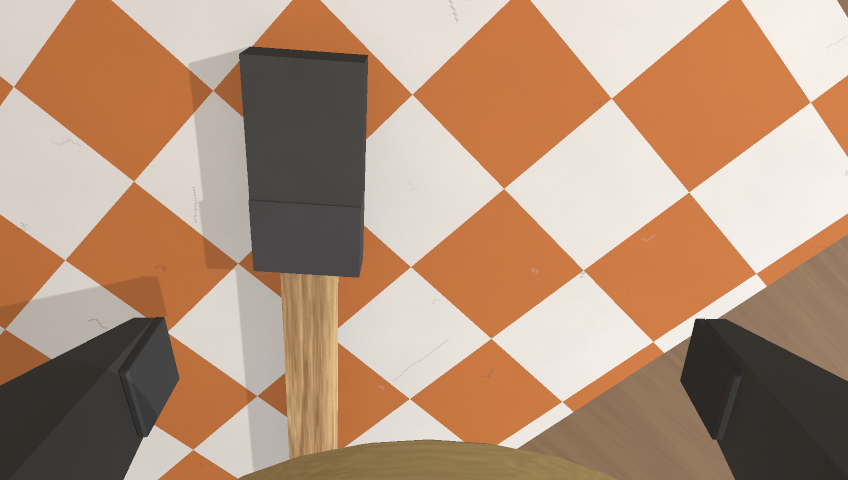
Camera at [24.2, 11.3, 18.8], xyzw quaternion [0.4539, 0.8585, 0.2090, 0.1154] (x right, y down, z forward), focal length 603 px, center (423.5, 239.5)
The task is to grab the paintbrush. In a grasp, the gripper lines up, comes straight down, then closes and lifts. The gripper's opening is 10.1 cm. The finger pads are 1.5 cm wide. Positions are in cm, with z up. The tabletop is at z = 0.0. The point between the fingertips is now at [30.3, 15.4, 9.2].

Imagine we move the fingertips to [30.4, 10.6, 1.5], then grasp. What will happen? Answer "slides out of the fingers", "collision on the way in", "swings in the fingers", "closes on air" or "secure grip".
closes on air

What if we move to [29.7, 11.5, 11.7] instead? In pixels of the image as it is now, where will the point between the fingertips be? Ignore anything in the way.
[217, 302]

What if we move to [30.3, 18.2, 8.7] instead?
[535, 392]

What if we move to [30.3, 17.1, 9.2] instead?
[497, 386]

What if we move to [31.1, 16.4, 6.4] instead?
[441, 317]
